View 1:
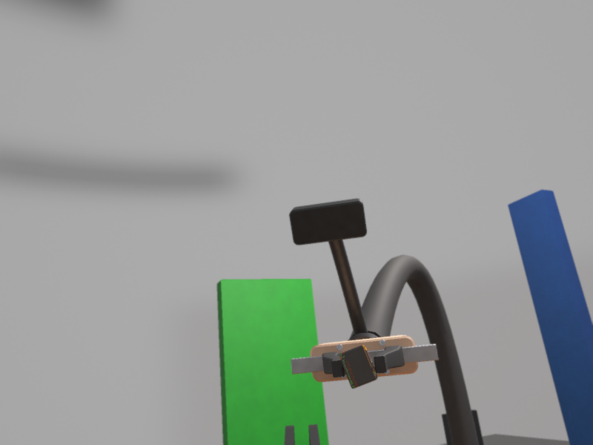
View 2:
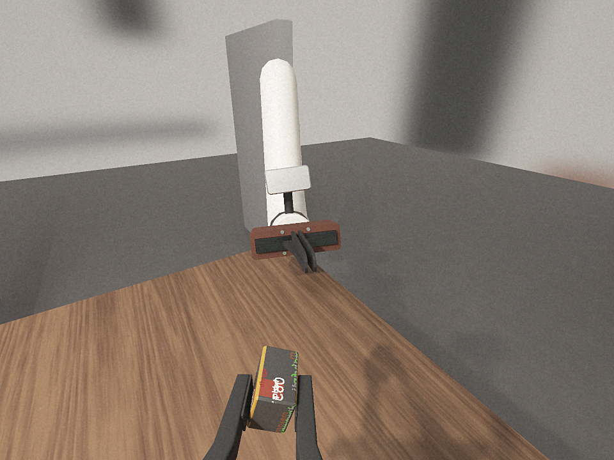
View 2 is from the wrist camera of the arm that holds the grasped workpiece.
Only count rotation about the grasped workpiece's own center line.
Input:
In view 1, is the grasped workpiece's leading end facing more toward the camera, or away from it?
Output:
Toward
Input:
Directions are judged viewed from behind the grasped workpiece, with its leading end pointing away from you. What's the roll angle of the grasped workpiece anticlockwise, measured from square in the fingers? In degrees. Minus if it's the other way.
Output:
-15
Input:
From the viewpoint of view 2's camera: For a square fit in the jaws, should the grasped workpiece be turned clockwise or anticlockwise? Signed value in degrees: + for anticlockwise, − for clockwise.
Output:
15
